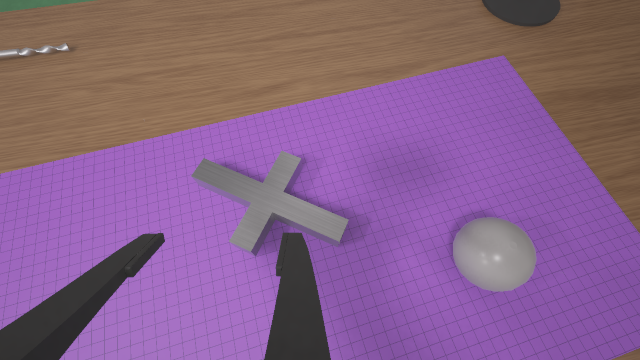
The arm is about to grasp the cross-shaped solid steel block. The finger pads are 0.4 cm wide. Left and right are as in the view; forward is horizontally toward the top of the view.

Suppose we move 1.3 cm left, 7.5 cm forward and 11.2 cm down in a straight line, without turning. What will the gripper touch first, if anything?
The cross-shaped solid steel block
